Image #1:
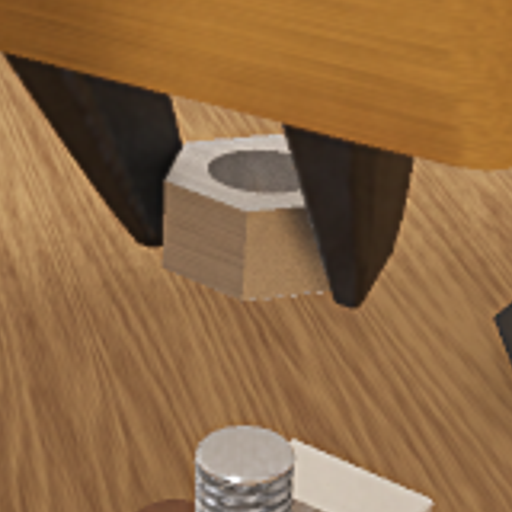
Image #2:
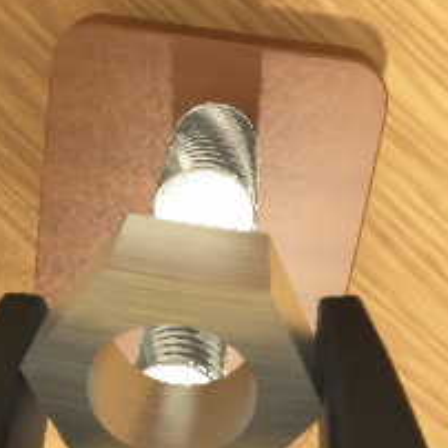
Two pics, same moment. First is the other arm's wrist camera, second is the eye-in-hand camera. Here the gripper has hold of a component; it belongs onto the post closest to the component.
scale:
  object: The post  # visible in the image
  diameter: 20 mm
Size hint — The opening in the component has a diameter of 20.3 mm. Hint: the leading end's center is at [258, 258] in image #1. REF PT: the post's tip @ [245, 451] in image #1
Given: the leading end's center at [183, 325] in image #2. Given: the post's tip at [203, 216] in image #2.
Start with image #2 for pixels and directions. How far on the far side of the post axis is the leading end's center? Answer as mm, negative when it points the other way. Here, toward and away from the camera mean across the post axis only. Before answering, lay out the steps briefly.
Image #2: leading end at [183, 325], post at [203, 216]
Image #1: leading end at [258, 258], post at [245, 451]
Let g be the gap along the axis, d the offset away from image #2's camera, and s the offset to the right in image #2
s ≈ -0.4 mm
In image #2 it looks 15.7 mm out along the axis: 0.44 g + 0.9 d = 15.7
In image #1 it looks 35.2 mm out along the axis: 0.83 g - 0.44 d - 0.35 s = 35.2
Solving: g = 40.9 mm, d = -2.5 mm
Answer: -2.5

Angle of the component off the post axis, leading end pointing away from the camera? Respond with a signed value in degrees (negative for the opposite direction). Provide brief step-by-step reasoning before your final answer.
Leading end at [183, 325]
10 mm back along its center line: [176, 364]
If it were straight, that would be at [176, 367]
The difference has a component of 3.5 px nearer to the camera
At about 6.07 px/mm, that's 3.5 / 6.07 = 0.6 mm
Its back end leans asin(0.6 / 10) = 3° that way, so its leading end points further from the camera
Answer: +3

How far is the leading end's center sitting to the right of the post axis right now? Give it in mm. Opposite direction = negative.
-0.4

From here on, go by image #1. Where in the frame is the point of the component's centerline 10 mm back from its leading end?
[261, 207]

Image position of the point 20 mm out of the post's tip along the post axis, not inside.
[247, 363]

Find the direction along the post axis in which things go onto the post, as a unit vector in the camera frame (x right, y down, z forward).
[-0.01, 0.82, 0.57]

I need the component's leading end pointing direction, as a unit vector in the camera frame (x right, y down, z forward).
[-0.04, 0.85, 0.53]

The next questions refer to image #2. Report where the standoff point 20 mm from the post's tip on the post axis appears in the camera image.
[195, 268]

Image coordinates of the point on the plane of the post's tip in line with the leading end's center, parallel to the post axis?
[203, 203]

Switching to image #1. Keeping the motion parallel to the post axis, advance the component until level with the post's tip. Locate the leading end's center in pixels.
[252, 445]

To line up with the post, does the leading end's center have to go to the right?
No

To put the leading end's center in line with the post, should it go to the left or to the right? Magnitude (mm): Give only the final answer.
1.3 mm left

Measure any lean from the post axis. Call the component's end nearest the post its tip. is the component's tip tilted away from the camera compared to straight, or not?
no
